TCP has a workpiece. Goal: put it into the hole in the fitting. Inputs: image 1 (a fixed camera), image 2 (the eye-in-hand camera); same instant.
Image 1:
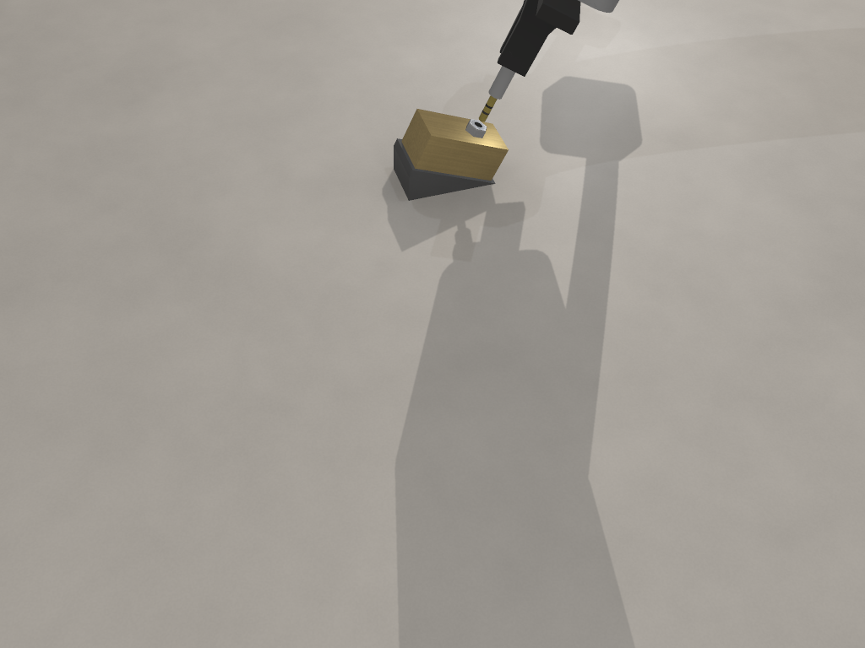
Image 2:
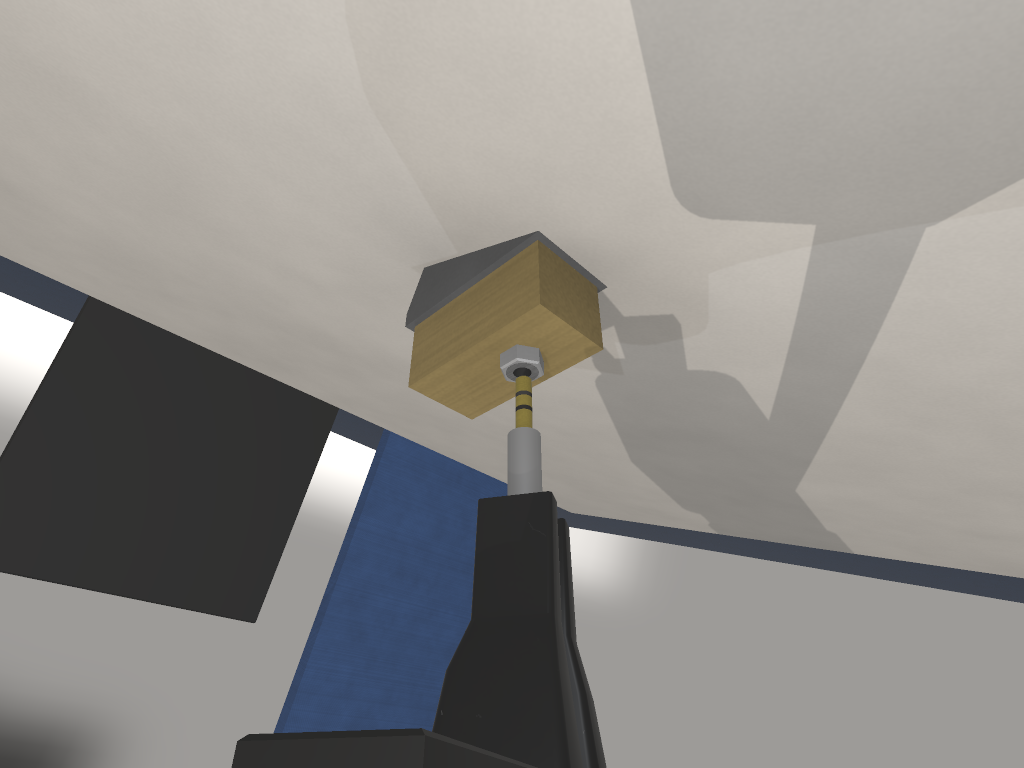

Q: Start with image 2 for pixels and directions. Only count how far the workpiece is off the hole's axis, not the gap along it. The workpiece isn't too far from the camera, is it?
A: No, it isn't.
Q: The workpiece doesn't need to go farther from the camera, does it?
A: Yes, it does.
